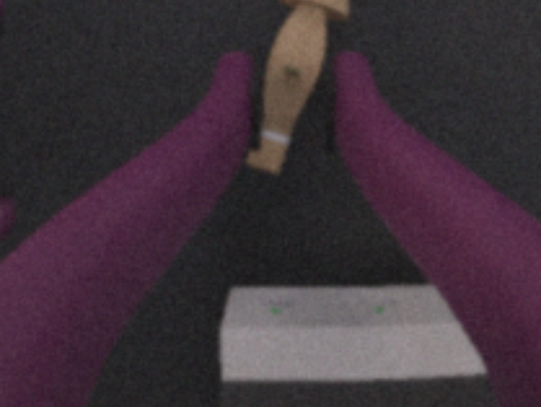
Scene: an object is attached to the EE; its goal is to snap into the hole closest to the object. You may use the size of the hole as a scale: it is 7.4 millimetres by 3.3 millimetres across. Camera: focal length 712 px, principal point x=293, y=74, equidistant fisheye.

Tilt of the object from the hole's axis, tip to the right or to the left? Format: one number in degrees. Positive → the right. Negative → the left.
-18

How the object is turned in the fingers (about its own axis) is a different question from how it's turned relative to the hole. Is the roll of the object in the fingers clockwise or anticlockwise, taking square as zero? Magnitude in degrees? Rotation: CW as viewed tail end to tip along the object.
Hard to tell from this view: somewhere between 18° clockwise and 18° anticlockwise. A closer look or another angle would help.

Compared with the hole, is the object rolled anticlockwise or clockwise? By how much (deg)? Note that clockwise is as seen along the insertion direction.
Can't tell exactly from this view: somewhere between 19° clockwise and 17° anticlockwise. A closer look or another angle would help.
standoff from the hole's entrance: 26.8 mm
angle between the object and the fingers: 119°
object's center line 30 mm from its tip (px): x=308, y=21

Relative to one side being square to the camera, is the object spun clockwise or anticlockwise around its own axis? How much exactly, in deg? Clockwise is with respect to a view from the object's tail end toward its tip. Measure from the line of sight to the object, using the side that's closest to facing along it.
Unclear from this view: probably between 31° clockwise and 5° anticlockwise. A closer look or another angle would help.
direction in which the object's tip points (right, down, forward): [-0.30, 0.94, -0.17]
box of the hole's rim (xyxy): [257, 300, 295, 306]
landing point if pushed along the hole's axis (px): x=263, y=300

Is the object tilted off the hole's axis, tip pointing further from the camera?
no

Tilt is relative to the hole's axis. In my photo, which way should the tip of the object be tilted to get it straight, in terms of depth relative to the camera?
Away from the camera
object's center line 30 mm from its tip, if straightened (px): x=262, y=10
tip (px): x=262, y=168

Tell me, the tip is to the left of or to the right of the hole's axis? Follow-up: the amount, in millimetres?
left, 2.5 mm

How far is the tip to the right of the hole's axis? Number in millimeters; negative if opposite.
-2.5

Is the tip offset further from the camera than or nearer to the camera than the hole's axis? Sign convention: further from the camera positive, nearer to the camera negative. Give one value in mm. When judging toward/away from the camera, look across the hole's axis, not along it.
+1.7
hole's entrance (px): x=276, y=303
